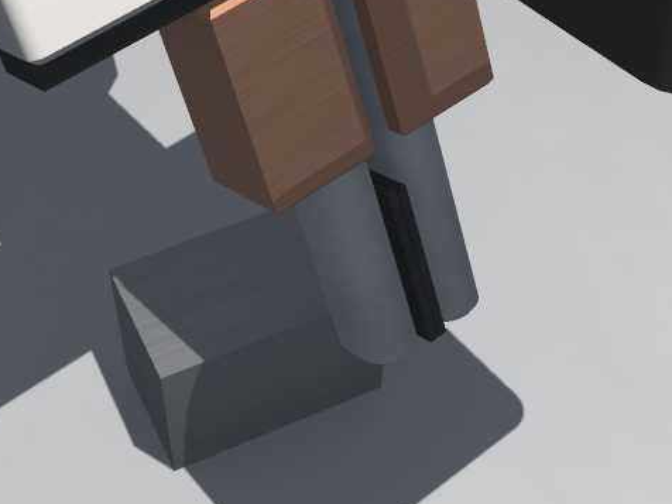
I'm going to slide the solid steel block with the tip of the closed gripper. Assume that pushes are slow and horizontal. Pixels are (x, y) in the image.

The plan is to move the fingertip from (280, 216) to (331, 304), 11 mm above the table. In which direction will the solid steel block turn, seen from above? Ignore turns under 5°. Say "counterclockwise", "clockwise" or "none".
clockwise
